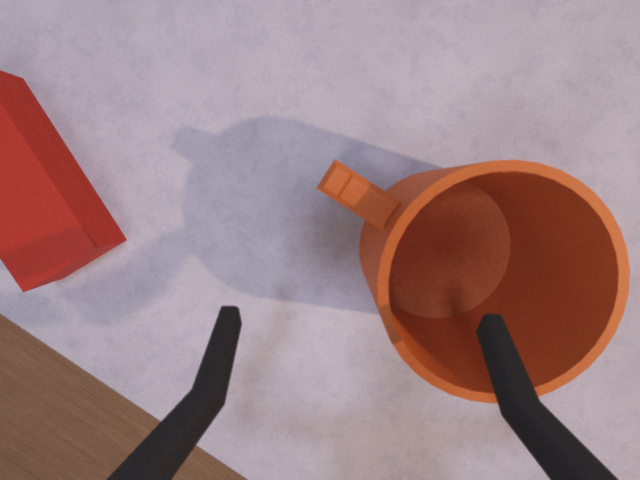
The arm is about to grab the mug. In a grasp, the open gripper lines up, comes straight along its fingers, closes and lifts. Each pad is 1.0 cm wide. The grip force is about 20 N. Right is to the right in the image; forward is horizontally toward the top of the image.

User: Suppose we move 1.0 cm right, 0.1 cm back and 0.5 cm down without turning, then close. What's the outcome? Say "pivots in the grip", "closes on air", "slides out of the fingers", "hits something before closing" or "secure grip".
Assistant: closes on air
